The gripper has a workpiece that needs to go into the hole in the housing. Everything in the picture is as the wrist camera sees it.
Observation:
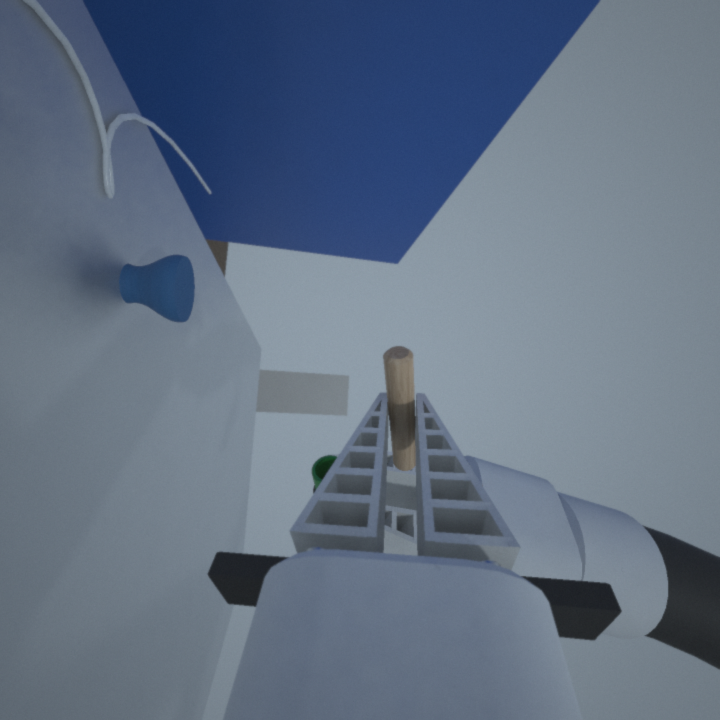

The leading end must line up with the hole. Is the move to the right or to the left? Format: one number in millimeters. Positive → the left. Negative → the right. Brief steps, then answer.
Leading end at (404, 462), hole at (328, 468)
Gap along the axis ≈ 0.3 mm
Pushed straight in, it lands at (404, 463)
Its miss has a component of 77.0 px to the right
Scale that way ≈ 2.29 px/mm
Offset = 77.0 / 2.29 = 33.6 mm
So: +33.6
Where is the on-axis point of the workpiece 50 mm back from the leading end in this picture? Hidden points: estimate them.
(399, 375)
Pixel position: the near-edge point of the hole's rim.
(327, 479)
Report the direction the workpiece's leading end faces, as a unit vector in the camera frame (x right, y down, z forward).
[0.12, 0.79, 0.61]
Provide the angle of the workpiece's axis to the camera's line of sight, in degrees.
36°
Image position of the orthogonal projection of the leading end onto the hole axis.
(328, 468)
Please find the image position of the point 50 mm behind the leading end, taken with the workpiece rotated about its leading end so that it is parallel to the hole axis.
(406, 374)
